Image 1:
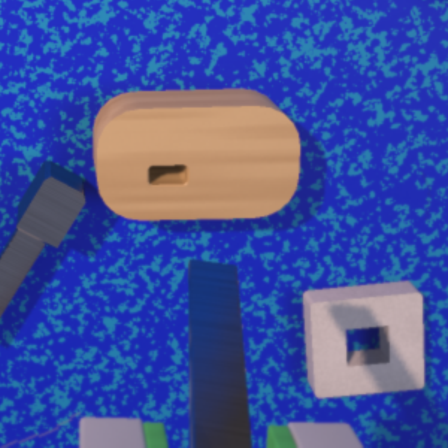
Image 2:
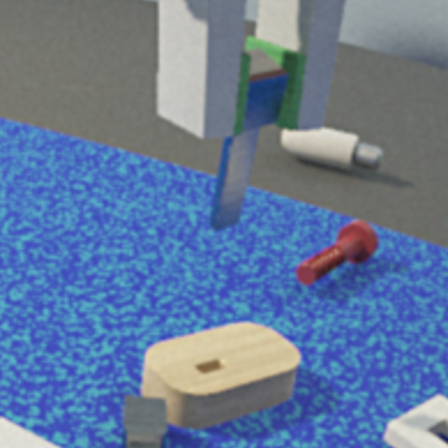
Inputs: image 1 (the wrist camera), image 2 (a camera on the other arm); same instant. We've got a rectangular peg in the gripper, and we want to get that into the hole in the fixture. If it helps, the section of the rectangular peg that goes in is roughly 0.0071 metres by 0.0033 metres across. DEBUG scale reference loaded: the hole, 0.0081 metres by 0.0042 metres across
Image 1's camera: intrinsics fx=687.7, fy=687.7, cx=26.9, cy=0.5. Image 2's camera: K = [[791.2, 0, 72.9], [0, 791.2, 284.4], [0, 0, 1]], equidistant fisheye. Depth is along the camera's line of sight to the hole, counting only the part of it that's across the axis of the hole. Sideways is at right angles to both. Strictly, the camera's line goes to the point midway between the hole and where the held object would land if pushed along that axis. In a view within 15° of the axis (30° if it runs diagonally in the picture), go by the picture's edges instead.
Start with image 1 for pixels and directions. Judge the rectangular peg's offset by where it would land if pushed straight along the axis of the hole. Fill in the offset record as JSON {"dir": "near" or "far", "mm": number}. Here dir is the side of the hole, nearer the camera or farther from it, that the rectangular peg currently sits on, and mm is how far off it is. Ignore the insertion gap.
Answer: {"dir": "near", "mm": 3}
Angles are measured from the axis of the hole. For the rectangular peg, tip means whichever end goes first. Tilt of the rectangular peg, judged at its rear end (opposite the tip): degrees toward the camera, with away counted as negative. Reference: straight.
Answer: -13.1°
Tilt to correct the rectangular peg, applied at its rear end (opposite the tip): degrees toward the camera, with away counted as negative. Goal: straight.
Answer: 13.1°
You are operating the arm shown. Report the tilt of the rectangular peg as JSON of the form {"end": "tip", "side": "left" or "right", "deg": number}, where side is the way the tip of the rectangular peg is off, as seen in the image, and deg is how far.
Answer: {"end": "tip", "side": "right", "deg": 15.9}
